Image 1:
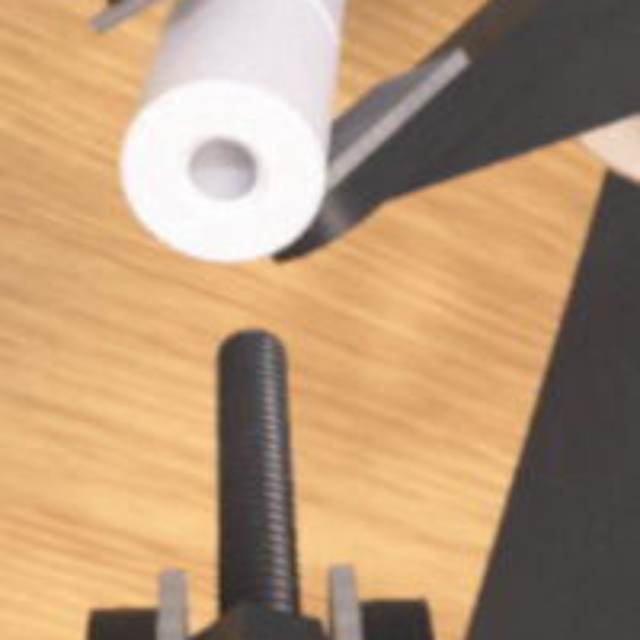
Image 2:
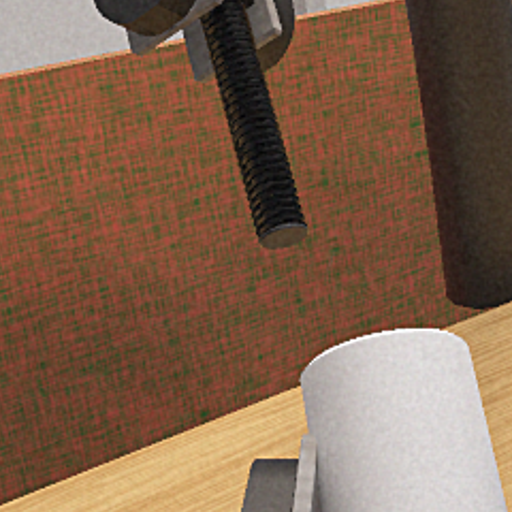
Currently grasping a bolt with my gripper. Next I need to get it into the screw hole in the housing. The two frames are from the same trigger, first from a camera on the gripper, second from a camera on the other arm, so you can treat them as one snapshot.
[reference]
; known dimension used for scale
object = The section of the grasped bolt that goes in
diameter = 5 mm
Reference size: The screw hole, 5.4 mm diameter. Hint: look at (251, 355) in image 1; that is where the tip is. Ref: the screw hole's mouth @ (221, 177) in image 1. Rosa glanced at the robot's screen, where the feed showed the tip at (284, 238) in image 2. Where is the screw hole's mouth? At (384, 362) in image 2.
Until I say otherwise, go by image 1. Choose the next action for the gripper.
Tilt the bolt's tail end 7 degrees left, pivoting on its tip. Shift the bolt 0.0045 m left and 0.0054 m to the near side. Then slide it straight in.
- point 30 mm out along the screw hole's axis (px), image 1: (168, 416)
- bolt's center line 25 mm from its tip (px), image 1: (259, 614)
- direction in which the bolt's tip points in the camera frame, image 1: [-0.02, -0.55, 0.84]
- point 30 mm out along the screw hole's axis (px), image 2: (329, 88)
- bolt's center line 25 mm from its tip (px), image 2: (225, 23)
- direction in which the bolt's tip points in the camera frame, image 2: [0.29, 0.88, -0.38]
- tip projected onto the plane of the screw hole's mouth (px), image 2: (307, 379)
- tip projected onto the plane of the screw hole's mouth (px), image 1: (268, 248)
